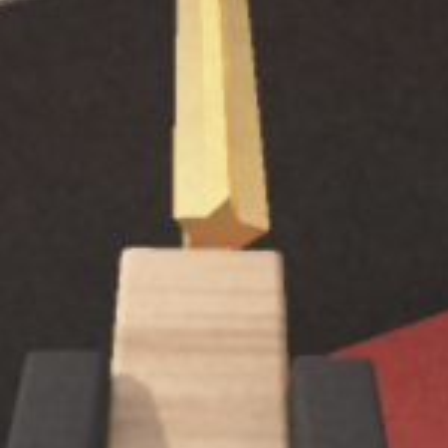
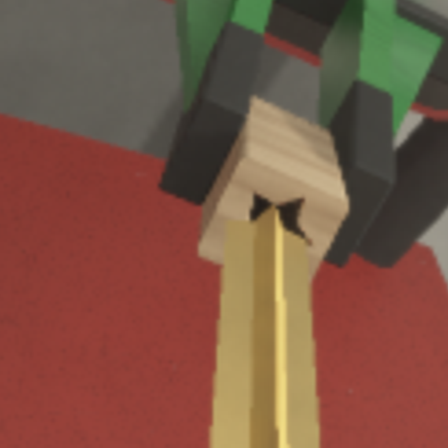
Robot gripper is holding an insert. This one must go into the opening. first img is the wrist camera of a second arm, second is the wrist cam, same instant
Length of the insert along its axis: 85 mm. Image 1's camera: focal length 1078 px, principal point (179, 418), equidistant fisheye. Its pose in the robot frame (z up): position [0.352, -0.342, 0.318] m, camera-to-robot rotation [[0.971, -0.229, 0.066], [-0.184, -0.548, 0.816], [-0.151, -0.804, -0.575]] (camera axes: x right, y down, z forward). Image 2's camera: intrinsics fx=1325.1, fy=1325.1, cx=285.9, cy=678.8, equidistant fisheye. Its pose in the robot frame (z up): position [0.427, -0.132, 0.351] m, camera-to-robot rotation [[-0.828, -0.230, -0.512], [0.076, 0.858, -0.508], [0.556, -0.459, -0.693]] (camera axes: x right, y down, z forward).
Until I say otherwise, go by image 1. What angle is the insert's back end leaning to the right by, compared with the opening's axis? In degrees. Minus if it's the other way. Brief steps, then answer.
Tip at (218, 236)
30 mm back along its center line: (213, 79)
If it were straight, that would be at (219, 64)
The difference has a component of 5.6 px to the left
At about 8.46 px/mm, that's 5.6 / 8.46 = 0.7 mm
Its back end leans asin(0.7 / 30) = 1° that way, so its tip points to the right
Answer: -1

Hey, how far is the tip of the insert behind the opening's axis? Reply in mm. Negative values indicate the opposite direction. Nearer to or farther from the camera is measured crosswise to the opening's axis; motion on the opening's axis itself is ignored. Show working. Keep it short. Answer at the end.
Image 1: tip at (218, 236), opening at (201, 302)
Image 2: tip at (262, 241), opening at (272, 228)
Let g be the gap along the axis, d the offset away from image 1's camera, and s the offset to the right in image 1
s ≈ 1.6 mm
In image 1 it looks 6.6 mm out along the axis: 0.73 g - 0.69 d + 0.01 s = 6.6
In image 2 it looks 1.5 mm out along the axis: 0.3 g + 0.83 d - 0.46 s = 1.5
Solving: g = 8.6 mm, d = -0.4 mm
Answer: -0.4

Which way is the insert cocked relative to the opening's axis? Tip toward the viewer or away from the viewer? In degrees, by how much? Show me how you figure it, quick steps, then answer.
Tip at (218, 236)
30 mm back along its center line: (213, 79)
If it were straight, that would be at (219, 64)
The difference has a component of 15.3 px away from the viewer
At about 6.86 px/mm, that's 15.3 / 6.86 = 2.2 mm
Its back end leans asin(2.2 / 30) = 4° that way, so its tip points toward the viewer
Answer: toward, 4 deg

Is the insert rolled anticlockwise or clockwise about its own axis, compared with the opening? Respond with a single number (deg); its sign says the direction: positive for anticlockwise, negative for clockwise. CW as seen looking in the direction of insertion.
27
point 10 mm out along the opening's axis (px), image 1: (202, 229)
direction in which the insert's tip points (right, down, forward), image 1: [-0.01, 0.75, -0.66]
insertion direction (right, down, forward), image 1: [-0.03, 0.80, -0.60]
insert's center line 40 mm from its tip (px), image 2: (261, 416)
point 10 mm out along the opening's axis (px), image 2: (274, 254)
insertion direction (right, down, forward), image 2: [-0.03, -0.60, 0.80]
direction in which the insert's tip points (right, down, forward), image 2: [-0.01, -0.66, 0.75]
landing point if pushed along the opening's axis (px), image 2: (262, 219)
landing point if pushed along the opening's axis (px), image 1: (218, 299)
